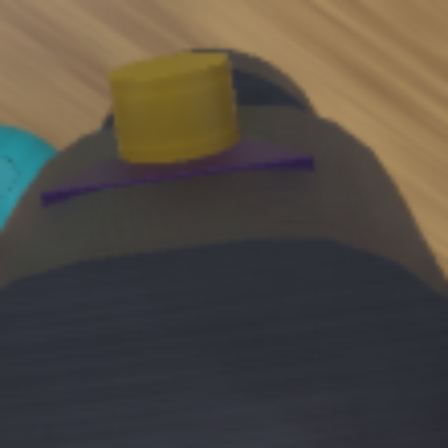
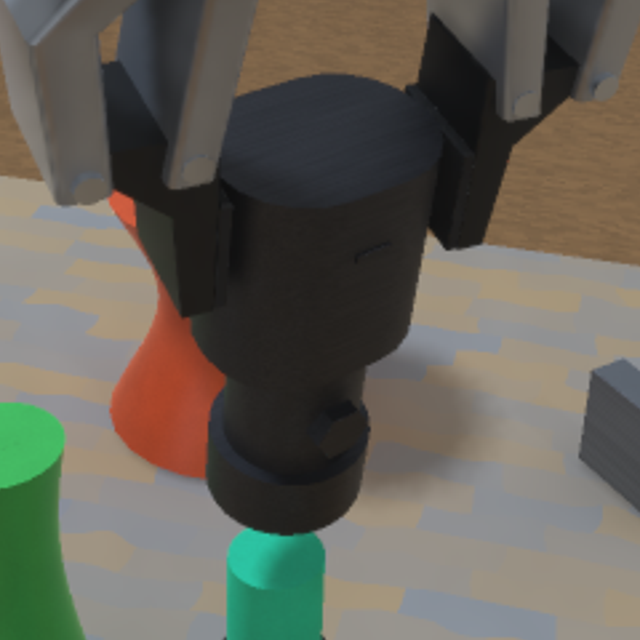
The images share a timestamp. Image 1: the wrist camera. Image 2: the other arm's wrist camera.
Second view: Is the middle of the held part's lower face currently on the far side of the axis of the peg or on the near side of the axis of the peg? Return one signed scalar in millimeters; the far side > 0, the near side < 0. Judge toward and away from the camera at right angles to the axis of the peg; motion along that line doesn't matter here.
0.4
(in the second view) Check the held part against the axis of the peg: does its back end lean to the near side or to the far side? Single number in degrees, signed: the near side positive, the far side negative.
11
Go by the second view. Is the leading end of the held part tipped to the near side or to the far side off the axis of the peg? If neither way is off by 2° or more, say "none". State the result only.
far side
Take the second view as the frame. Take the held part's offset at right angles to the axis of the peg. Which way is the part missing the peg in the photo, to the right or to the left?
It's missing it to the right.
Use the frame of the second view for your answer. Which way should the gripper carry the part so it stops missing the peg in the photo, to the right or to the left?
It should carry it to the left.
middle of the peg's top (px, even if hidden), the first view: (201, 152)
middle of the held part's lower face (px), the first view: (212, 161)
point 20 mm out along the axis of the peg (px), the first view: (203, 161)
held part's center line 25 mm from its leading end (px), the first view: (210, 219)
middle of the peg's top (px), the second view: (276, 554)
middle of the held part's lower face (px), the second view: (284, 472)
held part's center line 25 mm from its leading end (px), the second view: (294, 381)
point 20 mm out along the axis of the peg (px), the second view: (278, 474)
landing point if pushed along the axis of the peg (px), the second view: (281, 552)
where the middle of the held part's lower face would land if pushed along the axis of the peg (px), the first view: (208, 153)
